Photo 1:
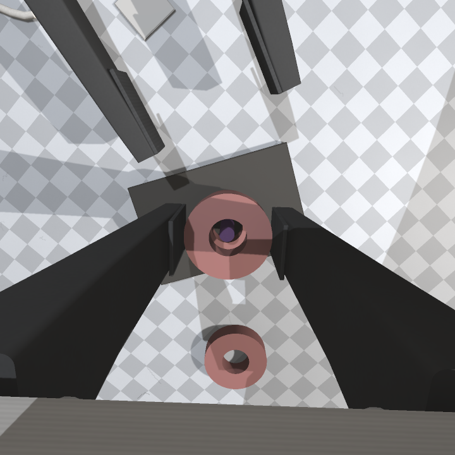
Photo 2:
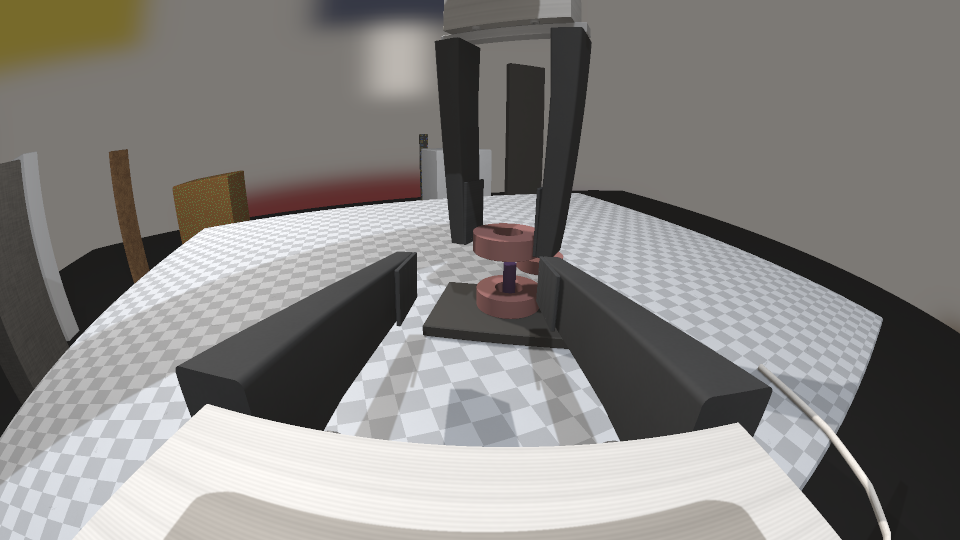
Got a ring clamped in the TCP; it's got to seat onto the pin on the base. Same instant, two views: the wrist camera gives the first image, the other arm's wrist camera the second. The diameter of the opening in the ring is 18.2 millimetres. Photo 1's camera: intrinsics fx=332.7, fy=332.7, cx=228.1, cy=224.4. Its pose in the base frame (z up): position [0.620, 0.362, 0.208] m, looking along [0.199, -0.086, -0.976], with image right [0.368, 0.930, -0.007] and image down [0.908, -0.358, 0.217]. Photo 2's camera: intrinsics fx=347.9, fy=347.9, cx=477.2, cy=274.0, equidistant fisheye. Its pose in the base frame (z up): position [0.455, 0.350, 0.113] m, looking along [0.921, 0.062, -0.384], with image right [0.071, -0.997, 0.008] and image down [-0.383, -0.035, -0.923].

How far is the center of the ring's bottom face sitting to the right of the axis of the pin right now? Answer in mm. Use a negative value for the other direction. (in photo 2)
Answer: -2.0
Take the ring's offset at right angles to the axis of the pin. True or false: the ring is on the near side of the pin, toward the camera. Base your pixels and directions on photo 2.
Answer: True
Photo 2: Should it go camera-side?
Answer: No.
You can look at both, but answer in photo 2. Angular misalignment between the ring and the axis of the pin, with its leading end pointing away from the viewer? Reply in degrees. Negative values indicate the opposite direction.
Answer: 0
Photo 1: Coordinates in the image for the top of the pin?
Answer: [226, 234]
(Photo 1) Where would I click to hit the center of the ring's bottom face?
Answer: [228, 231]
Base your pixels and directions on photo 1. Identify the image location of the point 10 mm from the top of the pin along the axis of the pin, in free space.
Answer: [226, 239]
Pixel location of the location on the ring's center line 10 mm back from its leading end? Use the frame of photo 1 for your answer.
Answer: [228, 236]
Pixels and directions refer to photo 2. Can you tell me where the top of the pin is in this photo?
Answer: [510, 263]
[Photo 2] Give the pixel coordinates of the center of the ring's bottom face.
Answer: [507, 250]
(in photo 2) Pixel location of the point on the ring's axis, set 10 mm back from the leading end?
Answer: [507, 234]
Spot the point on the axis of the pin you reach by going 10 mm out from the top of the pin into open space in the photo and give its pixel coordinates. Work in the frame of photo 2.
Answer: [510, 248]
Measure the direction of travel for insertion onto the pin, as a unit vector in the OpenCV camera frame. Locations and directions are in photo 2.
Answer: [-0.01, 0.92, 0.38]
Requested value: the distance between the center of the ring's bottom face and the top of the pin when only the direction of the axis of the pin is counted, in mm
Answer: 9.7 mm
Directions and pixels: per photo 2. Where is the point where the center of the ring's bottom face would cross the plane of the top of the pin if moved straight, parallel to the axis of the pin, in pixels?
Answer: [506, 265]
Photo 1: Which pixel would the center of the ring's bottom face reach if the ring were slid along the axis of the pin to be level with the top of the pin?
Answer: [228, 227]
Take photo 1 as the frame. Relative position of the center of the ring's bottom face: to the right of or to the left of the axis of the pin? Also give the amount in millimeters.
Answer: right, 0.8 mm
